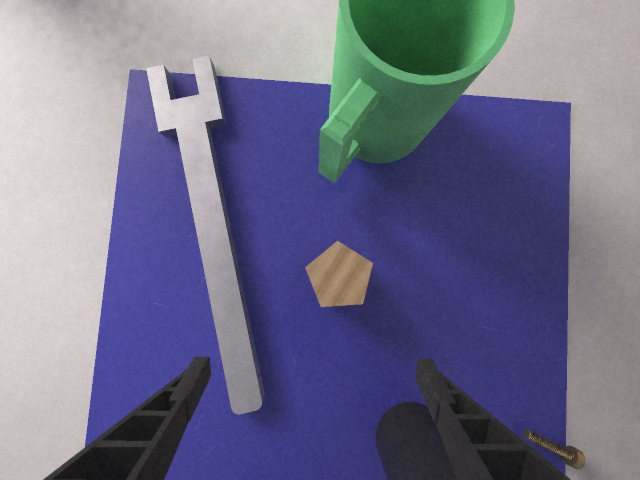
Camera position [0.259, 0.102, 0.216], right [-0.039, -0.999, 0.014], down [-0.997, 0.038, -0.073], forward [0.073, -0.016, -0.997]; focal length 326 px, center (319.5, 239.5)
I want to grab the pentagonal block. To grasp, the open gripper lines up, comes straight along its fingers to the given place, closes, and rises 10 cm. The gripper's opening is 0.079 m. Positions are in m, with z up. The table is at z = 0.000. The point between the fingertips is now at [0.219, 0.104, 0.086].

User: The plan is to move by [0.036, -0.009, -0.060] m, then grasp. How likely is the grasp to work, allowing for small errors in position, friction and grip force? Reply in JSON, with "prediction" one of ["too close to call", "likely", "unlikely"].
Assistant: {"prediction": "likely"}
